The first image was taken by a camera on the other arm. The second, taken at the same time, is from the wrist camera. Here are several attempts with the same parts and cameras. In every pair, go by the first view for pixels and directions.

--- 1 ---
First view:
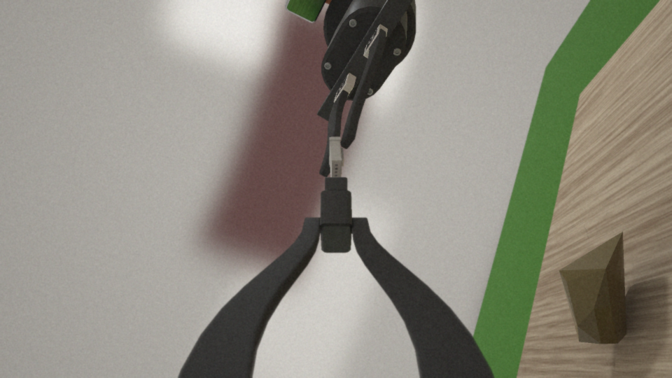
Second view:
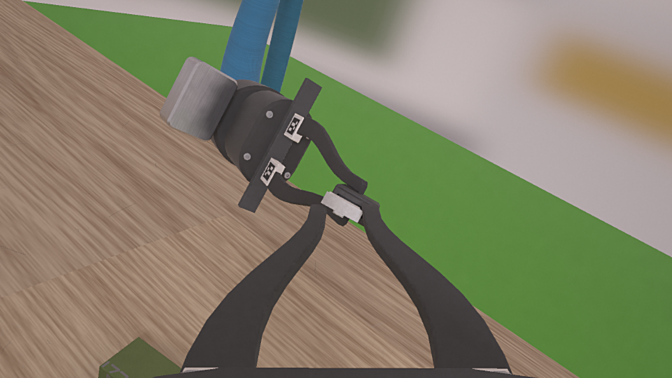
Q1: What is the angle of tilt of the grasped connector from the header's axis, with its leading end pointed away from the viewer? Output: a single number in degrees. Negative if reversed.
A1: -9
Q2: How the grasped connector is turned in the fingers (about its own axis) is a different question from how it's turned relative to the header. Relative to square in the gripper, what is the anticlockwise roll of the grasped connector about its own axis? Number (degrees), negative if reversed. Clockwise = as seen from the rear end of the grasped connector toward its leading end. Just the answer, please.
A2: -29
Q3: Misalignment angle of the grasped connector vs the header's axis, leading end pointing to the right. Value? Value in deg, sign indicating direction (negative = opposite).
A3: 2
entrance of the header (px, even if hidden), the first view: (336, 190)
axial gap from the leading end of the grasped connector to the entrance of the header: 0.72 cm

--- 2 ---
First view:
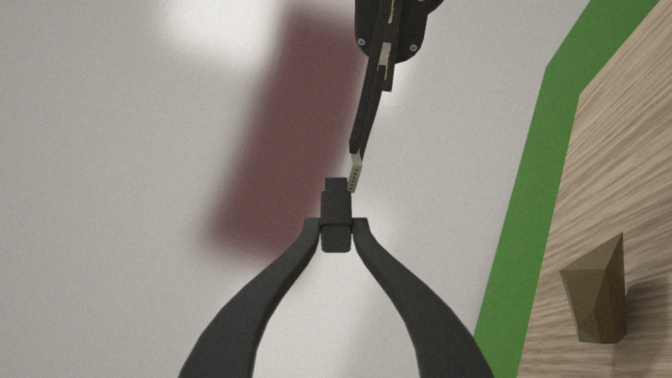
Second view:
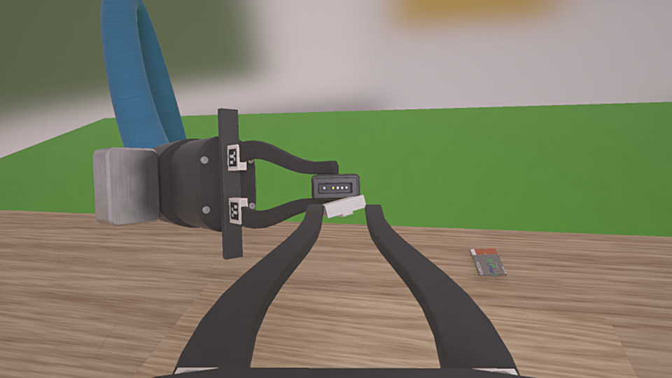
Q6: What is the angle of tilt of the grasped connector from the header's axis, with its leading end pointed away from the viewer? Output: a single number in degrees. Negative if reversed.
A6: -17
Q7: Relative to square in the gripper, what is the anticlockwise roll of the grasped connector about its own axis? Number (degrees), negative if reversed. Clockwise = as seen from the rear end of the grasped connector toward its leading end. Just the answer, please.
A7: 15
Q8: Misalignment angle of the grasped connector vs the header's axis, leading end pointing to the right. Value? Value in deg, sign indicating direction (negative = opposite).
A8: 5
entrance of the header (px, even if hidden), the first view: (336, 190)
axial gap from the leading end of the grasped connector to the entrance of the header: 0.61 cm

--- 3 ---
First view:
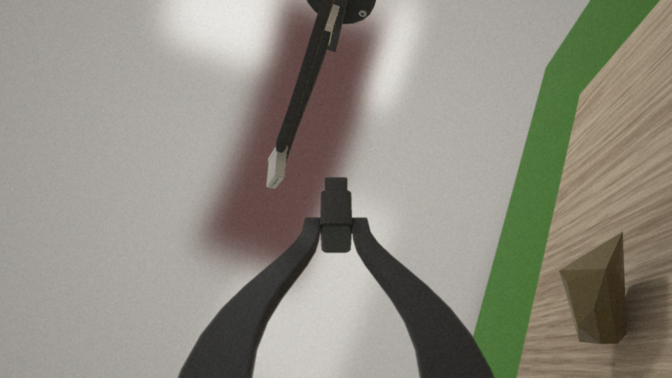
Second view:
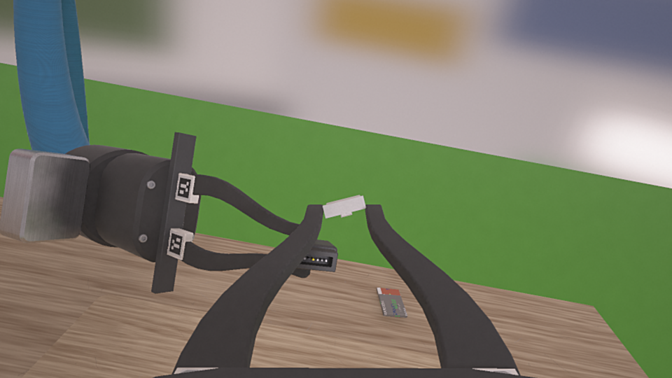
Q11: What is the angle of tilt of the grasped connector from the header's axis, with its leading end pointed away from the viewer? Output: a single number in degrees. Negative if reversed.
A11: 14
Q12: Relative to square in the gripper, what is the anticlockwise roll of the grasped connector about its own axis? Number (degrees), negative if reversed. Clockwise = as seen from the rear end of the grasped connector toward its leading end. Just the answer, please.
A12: 14
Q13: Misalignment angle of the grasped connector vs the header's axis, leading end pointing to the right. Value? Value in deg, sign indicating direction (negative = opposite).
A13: 0
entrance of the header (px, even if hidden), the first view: (336, 190)
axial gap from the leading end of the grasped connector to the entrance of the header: 0.93 cm

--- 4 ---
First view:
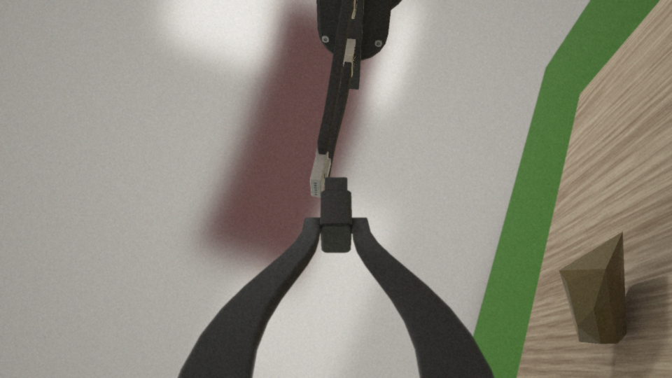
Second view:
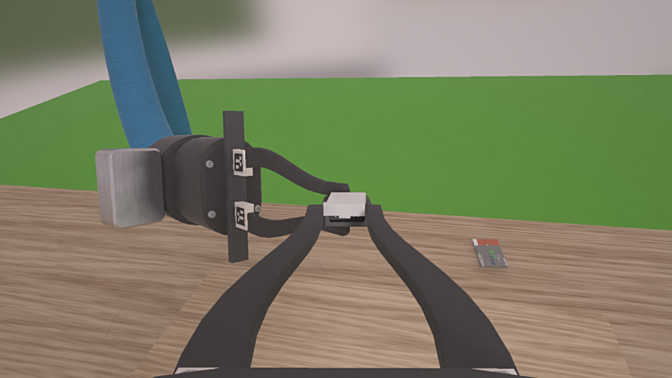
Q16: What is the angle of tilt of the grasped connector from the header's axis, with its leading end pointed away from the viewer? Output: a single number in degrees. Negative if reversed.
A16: 8
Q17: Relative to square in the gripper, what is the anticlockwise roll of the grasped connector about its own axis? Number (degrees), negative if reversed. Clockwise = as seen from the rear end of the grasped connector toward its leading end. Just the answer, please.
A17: 2
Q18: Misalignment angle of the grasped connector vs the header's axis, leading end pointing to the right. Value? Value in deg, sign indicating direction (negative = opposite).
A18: -10
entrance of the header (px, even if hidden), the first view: (336, 190)
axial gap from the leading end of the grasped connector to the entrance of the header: 0.14 cm

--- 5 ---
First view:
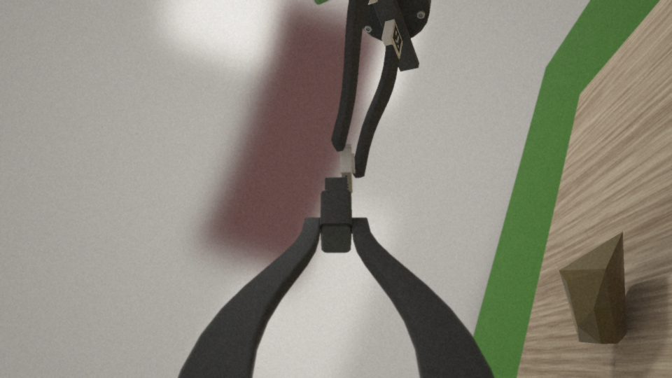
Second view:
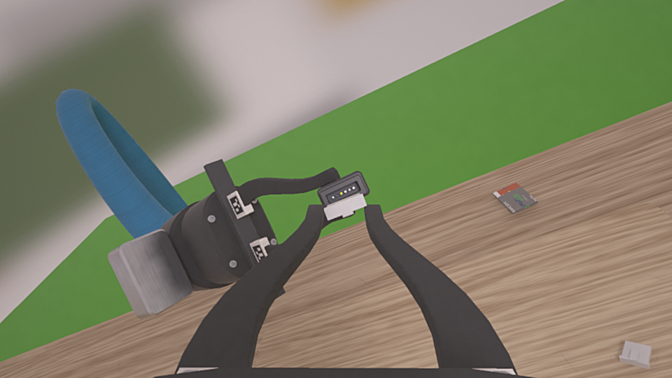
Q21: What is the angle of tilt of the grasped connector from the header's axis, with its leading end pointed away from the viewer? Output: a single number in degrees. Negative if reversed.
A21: 0
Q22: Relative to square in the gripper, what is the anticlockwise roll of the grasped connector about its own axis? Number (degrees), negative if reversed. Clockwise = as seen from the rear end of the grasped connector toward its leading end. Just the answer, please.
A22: 21
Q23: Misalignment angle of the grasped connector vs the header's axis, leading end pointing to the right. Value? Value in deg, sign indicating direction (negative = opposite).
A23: 0
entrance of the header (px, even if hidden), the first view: (336, 190)
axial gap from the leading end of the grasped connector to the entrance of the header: 0.30 cm

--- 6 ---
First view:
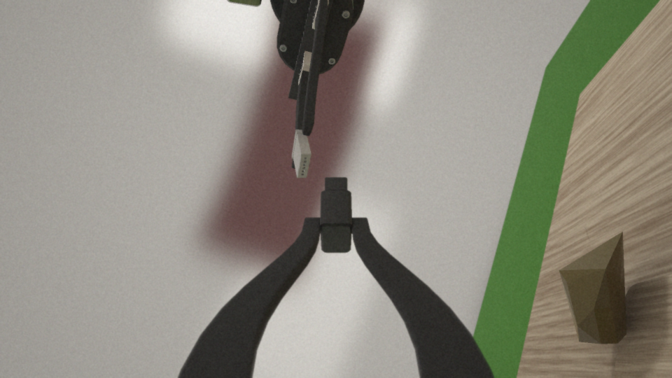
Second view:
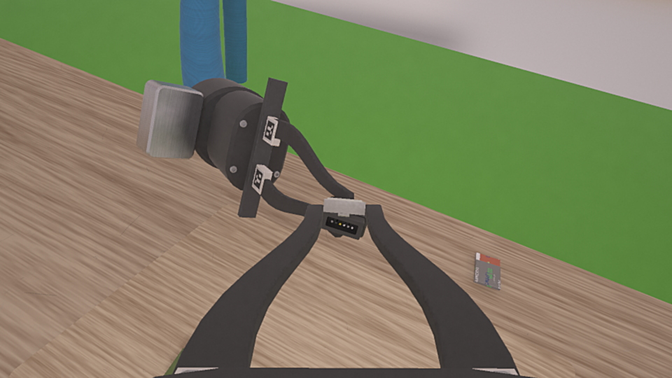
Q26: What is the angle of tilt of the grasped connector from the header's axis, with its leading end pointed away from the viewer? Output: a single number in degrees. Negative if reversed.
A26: -5
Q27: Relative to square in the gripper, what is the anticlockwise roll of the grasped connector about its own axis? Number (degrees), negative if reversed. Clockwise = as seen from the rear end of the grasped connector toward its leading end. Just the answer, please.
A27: -5
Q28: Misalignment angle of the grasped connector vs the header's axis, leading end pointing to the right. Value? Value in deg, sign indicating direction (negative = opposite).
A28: 11
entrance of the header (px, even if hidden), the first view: (336, 190)
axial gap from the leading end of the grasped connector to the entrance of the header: 1.26 cm
